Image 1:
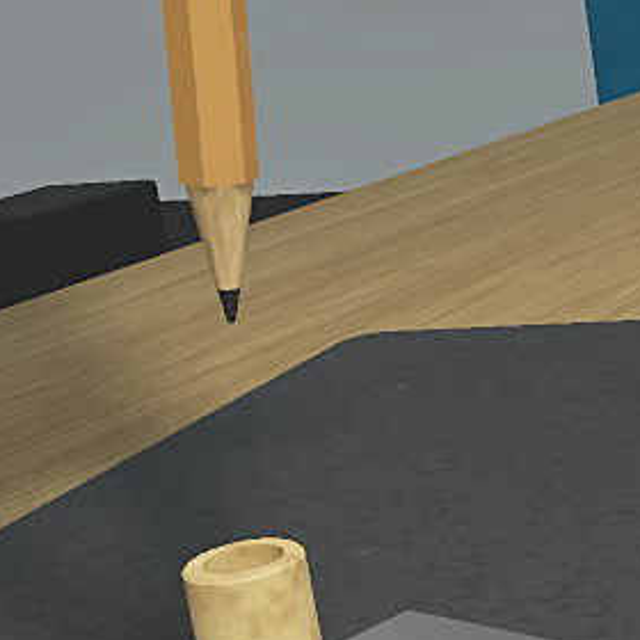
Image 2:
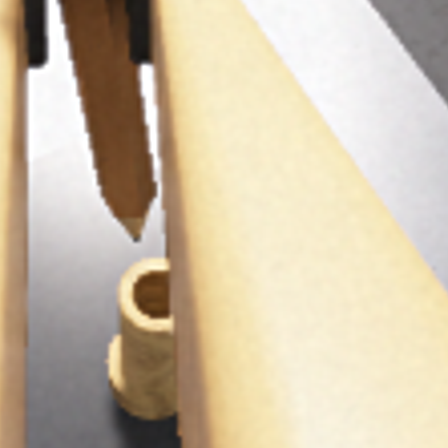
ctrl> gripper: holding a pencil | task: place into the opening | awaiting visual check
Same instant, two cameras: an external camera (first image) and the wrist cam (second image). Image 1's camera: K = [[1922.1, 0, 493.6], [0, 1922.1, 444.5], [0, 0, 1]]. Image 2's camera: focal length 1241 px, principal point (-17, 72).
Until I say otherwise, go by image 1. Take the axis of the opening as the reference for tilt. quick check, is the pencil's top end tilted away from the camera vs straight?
no
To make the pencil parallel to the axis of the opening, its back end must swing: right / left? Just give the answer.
left
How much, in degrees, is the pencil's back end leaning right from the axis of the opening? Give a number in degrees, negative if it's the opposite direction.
6
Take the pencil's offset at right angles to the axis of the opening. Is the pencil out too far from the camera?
Yes
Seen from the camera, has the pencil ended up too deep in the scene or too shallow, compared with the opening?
Too deep
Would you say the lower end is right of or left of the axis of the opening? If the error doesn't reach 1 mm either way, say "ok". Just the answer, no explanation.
right
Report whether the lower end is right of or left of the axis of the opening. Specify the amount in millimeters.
3.6 mm right
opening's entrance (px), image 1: (242, 558)
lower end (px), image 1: (231, 322)
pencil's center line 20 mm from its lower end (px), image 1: (215, 132)
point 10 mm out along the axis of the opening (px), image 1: (225, 471)
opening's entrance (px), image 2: (157, 294)
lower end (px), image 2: (137, 240)
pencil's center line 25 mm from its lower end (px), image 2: (122, 160)
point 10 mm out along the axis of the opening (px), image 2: (159, 272)
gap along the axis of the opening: 25.5 mm
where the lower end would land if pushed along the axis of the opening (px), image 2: (135, 299)
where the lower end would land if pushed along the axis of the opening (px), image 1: (275, 548)
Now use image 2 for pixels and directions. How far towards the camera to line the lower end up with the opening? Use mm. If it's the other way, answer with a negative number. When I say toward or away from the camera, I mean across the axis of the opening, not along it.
-1.2
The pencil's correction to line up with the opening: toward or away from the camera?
Away
